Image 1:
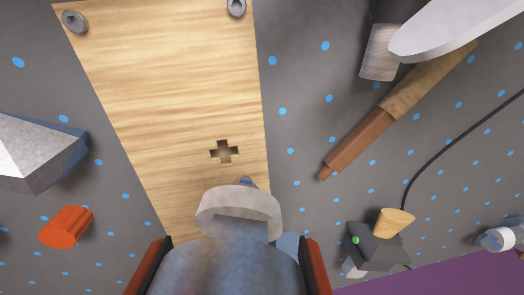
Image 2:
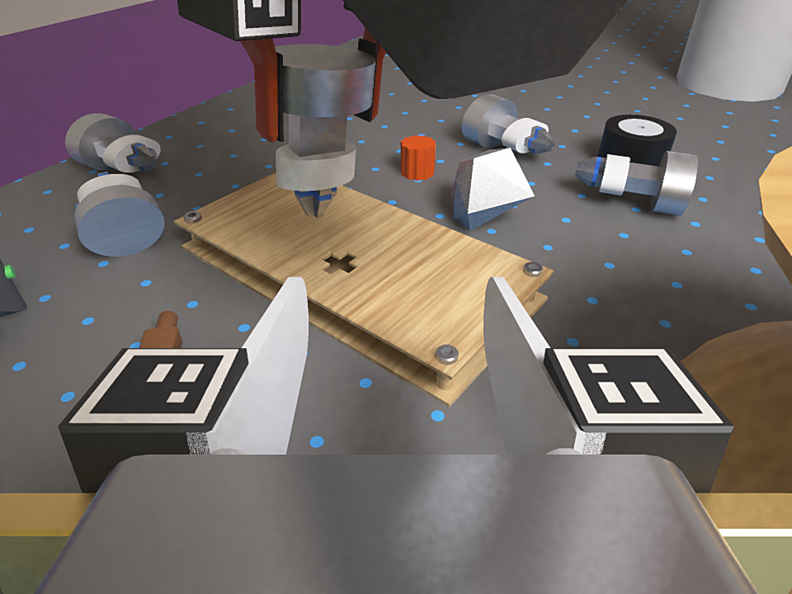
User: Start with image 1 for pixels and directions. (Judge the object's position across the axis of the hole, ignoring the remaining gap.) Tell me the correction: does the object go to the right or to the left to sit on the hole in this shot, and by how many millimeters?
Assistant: To the left, 8.7 millimeters
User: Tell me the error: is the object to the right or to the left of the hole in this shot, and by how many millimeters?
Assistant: To the right, 8.7 millimeters
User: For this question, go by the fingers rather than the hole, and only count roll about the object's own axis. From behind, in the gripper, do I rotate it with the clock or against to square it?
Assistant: against
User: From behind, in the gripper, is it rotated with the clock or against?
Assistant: with
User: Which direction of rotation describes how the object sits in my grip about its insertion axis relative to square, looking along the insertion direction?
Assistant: Clockwise
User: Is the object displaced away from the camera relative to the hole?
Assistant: No
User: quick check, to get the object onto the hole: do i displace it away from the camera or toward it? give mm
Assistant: away from the camera, 1.4 mm
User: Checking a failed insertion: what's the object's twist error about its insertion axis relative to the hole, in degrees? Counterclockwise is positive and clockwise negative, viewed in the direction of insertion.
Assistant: -17°
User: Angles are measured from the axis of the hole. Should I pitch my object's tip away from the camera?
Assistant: No.
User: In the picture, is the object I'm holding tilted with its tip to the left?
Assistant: No
